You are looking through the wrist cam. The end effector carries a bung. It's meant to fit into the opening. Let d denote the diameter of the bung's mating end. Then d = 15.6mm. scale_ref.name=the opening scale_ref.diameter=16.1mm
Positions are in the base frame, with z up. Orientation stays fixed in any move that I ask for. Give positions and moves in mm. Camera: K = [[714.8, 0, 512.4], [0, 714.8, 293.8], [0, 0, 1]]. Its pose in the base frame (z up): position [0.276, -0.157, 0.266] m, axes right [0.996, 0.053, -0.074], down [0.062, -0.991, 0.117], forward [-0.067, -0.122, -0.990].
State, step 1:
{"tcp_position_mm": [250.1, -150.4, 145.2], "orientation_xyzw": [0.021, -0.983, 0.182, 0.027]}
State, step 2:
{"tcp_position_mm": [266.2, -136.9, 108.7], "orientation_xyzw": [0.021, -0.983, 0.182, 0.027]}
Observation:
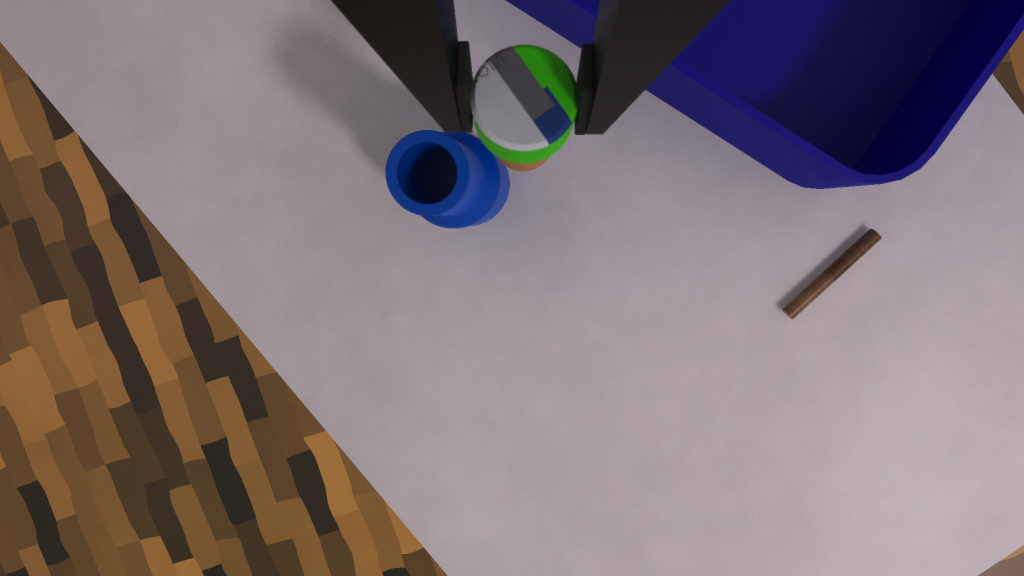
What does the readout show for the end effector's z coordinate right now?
108.7 mm
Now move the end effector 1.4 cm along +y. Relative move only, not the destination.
[0.0, 14.0, 0.0]
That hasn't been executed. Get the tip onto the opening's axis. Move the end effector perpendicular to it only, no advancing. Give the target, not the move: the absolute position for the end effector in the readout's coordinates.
[241.0, -145.4, 108.7]
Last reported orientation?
[0.021, -0.983, 0.182, 0.027]
